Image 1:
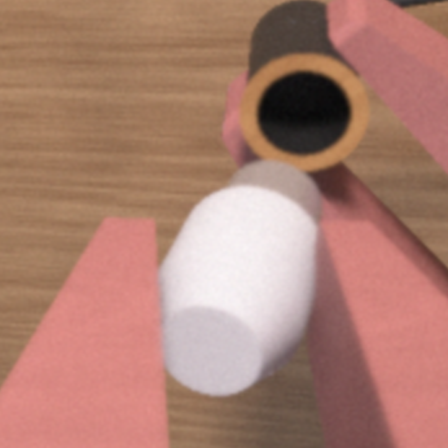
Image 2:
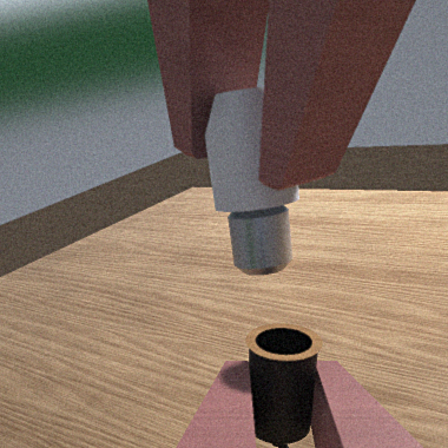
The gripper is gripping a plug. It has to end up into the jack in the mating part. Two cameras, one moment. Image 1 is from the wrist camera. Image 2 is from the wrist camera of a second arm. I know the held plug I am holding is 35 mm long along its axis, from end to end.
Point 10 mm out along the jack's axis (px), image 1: [304, 145]
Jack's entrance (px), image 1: [303, 113]
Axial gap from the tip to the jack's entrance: 17.8 mm
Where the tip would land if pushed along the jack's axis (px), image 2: [261, 341]
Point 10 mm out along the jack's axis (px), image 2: [286, 301]
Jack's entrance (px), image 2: [283, 341]
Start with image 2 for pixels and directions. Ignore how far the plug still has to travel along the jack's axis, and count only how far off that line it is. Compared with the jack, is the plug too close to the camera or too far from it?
Too close
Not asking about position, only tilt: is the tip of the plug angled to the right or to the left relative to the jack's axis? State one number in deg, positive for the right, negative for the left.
8
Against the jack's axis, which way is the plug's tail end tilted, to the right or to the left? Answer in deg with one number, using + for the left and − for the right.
8
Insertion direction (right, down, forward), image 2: [0.00, 0.85, 0.52]
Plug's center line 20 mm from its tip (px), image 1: [241, 277]
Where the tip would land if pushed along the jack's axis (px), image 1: [276, 138]
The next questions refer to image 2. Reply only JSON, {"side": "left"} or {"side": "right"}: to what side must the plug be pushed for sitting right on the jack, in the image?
{"side": "right"}
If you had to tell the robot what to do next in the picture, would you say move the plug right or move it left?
I'd say move it right.
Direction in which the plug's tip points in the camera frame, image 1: [0.32, -0.47, 0.82]
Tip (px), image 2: [264, 269]
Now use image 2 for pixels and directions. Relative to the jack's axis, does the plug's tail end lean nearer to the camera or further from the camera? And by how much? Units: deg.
7° further
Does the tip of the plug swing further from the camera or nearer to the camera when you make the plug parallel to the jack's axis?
Further
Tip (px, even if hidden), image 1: [276, 198]
